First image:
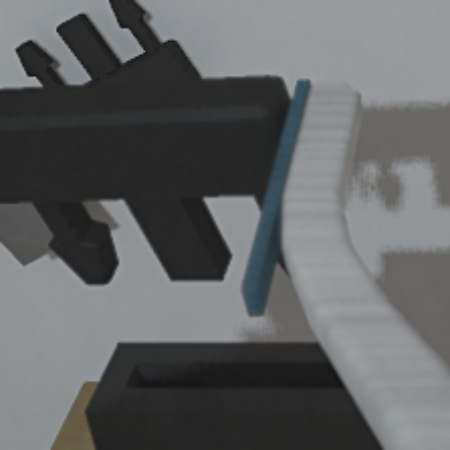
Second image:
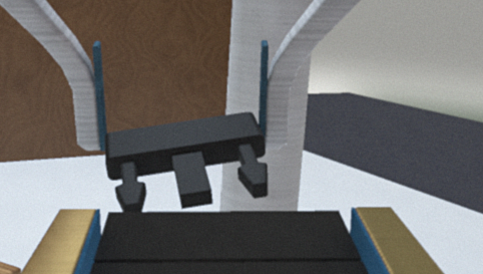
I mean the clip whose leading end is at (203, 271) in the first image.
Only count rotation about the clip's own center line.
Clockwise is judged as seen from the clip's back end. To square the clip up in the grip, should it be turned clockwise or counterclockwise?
counterclockwise
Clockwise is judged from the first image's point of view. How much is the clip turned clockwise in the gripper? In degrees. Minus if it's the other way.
+5
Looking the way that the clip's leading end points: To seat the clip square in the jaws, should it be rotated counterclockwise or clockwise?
counterclockwise
